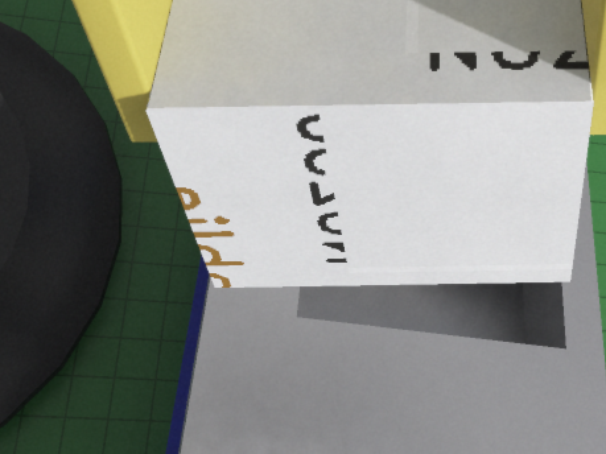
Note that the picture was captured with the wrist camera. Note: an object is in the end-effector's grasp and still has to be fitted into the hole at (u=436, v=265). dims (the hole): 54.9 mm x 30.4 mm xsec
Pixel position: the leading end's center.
(396, 203)
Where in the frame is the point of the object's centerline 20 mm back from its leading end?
(387, 128)
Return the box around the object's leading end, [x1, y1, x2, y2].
[215, 128, 570, 288]
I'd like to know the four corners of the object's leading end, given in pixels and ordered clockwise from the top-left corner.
(239, 133), (557, 128), (570, 282), (215, 288)
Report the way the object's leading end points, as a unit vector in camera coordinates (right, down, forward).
[0.00, 0.65, 0.76]
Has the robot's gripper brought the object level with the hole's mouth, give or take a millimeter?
No
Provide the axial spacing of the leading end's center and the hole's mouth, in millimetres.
47
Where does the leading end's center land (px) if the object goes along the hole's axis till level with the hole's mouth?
(342, 332)
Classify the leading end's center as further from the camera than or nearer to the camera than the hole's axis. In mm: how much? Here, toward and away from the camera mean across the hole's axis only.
22 mm nearer
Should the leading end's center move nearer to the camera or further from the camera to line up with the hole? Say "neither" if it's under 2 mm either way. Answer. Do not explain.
Further
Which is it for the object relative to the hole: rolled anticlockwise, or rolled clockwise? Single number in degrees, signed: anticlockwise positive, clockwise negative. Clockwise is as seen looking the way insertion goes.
0
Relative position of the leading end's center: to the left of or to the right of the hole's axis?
Left
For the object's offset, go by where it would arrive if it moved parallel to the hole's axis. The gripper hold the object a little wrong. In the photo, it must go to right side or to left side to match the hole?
Right side
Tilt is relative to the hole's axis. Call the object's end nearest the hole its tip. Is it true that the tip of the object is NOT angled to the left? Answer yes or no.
yes
